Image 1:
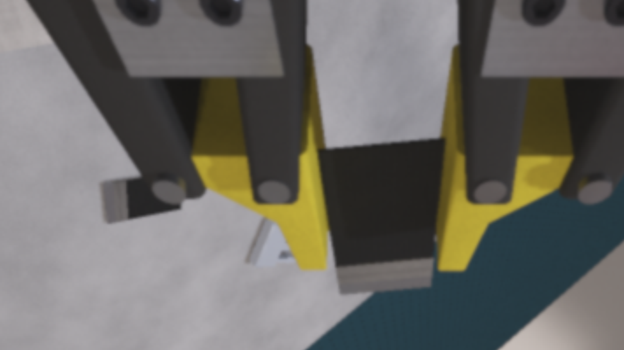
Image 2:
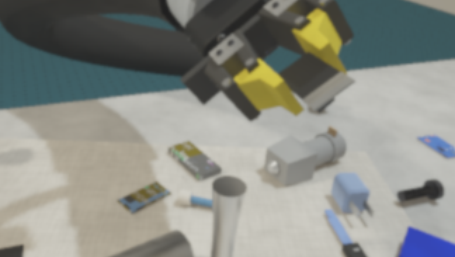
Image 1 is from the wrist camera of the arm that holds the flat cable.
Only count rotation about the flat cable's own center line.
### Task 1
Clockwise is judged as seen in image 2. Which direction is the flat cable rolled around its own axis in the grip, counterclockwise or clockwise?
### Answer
Clockwise

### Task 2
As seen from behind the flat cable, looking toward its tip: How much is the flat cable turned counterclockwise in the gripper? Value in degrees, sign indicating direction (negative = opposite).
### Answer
6

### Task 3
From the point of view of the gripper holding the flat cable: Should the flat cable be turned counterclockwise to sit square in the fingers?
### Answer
No

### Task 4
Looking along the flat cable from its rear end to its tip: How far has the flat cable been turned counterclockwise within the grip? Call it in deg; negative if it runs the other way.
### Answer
6
